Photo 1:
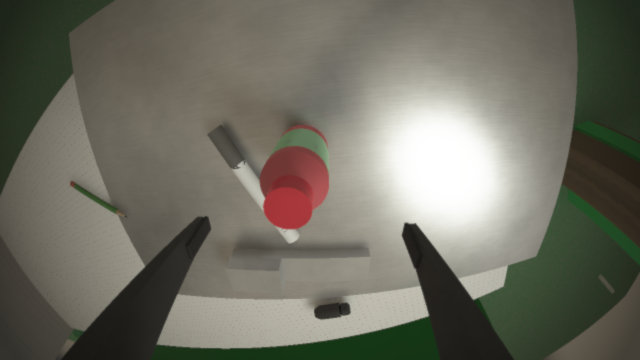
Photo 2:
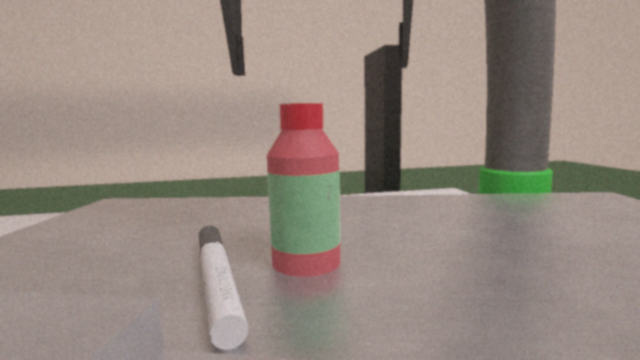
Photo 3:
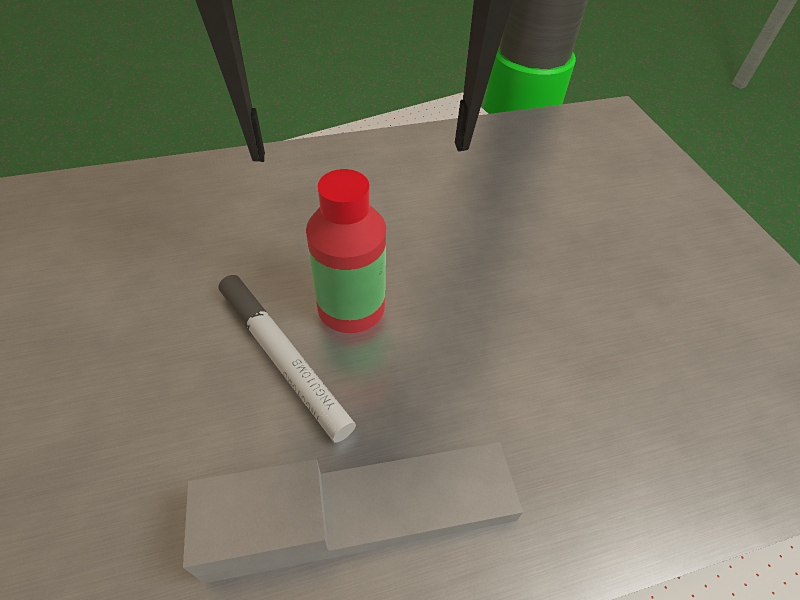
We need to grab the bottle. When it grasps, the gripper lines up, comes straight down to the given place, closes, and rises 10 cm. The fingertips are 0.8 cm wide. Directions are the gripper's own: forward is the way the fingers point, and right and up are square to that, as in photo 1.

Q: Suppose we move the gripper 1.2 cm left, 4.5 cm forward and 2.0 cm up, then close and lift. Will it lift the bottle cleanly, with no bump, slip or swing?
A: No.

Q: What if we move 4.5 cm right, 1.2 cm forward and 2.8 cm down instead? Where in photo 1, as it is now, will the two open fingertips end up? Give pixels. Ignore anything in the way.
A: (299, 254) and (454, 251)

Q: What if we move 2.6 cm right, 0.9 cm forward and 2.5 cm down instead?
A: (265, 251) and (431, 252)

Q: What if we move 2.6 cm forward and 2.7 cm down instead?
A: (232, 233) and (385, 238)

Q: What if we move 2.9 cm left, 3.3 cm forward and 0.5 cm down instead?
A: (191, 197) and (341, 203)
